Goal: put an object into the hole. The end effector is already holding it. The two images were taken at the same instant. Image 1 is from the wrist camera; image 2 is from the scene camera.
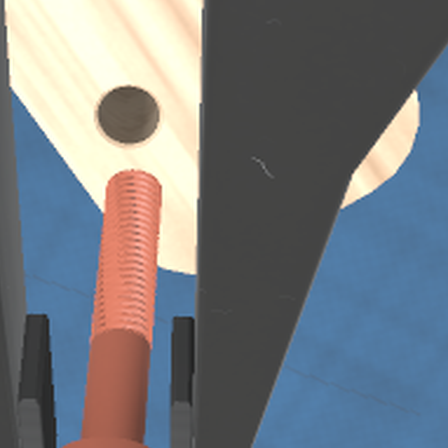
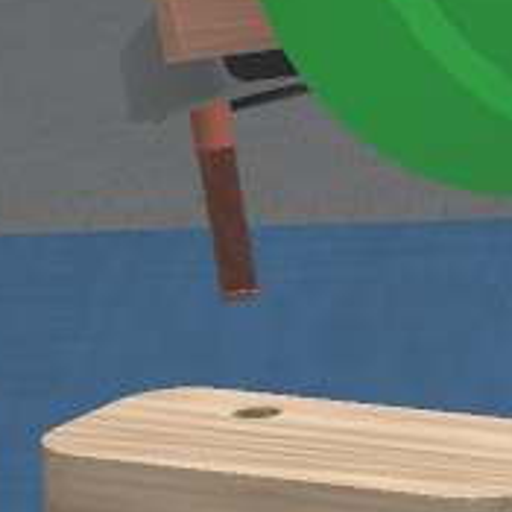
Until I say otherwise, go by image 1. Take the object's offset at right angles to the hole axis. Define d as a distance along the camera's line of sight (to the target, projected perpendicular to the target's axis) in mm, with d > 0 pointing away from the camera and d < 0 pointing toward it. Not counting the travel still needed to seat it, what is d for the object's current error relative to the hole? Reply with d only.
1.0
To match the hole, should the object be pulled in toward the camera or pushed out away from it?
Pulled in
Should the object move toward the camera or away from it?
toward
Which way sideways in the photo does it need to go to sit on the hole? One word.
left
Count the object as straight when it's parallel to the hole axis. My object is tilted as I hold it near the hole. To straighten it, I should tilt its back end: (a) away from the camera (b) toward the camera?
b
